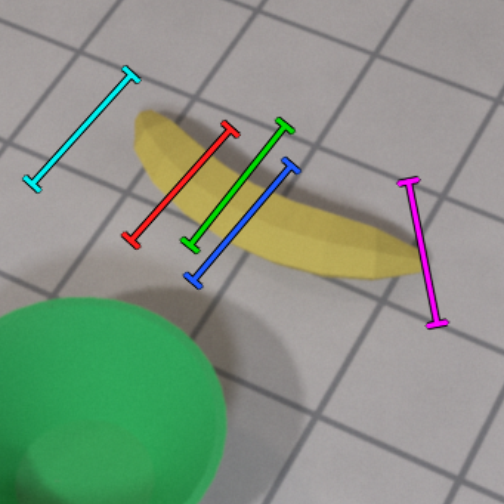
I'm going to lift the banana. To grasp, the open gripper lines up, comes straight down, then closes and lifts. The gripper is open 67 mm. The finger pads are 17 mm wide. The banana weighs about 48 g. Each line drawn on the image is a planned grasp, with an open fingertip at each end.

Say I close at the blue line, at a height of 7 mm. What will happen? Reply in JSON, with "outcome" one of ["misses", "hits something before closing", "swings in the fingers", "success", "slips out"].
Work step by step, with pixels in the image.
Open fingertips: (193, 280) and (291, 165)
Way in: clear.
The fingers overlap it by 17 mm from their tips.
Width at the pads: 27 mm
Once gripped, the pads press on it head-on.
Weight: about 48 g
Center of mass: (252, 207), 5 mm horizontally from the middle of where it's gripped
The pads can hold that.
Answer: {"outcome": "success"}
